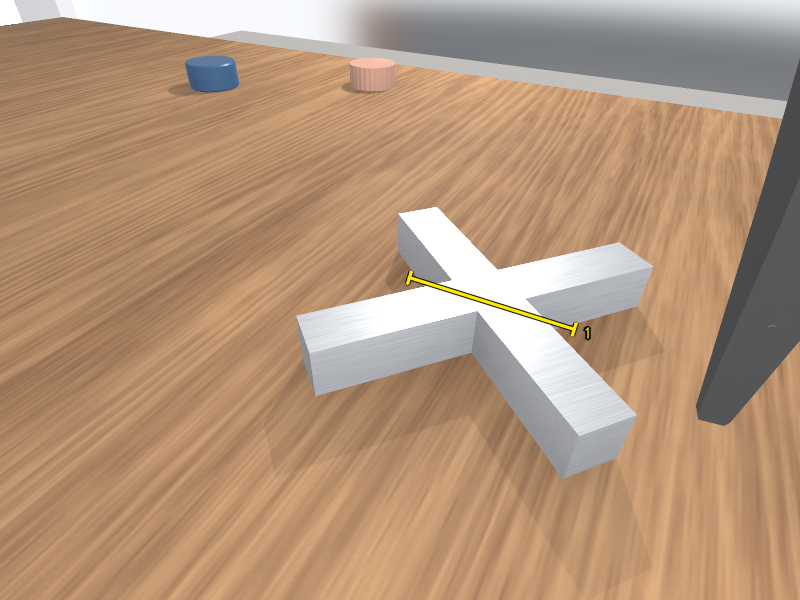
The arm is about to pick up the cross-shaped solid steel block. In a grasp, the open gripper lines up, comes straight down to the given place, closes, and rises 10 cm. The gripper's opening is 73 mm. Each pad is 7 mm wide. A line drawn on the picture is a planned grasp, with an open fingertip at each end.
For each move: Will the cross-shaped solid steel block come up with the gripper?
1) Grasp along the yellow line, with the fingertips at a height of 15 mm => Yes.
